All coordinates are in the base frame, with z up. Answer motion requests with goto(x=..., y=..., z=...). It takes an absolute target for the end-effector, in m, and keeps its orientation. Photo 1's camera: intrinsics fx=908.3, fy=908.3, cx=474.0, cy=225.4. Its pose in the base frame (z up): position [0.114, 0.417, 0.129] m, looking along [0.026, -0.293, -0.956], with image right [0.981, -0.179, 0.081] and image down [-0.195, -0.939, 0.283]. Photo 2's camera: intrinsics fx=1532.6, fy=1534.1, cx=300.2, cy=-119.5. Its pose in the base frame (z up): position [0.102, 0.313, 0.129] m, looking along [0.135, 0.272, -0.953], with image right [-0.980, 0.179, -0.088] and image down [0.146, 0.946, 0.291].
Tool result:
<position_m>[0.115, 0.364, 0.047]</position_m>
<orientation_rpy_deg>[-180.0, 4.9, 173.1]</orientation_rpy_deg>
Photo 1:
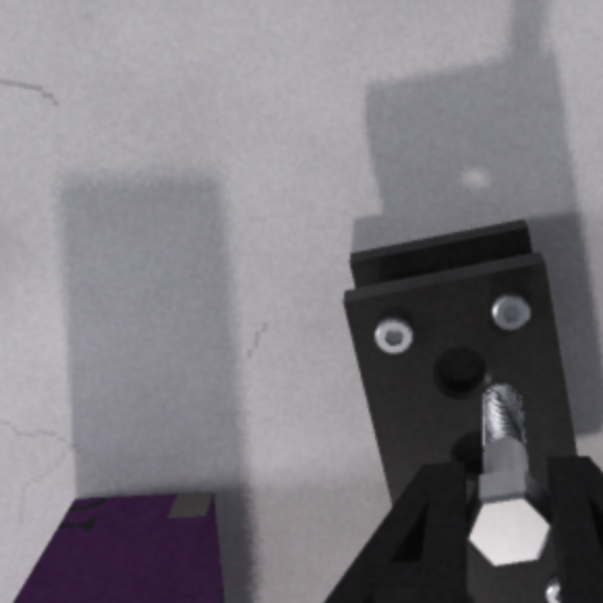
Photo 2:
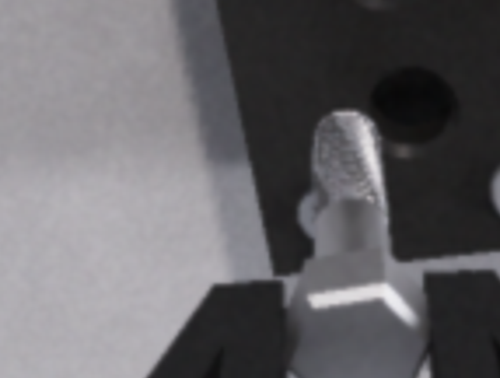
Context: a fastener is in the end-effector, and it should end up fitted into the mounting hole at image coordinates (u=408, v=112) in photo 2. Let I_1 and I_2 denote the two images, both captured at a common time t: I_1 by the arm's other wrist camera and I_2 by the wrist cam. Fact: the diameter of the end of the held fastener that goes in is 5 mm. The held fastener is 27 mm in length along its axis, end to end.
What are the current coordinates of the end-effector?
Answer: [0.115, 0.364, 0.047]
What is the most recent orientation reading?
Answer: [-180.0, 4.9, 173.1]
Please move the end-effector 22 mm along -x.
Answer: goto(x=0.093, y=0.364, z=0.047)
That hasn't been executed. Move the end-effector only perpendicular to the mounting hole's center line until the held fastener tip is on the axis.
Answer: goto(x=0.111, y=0.366, z=0.047)
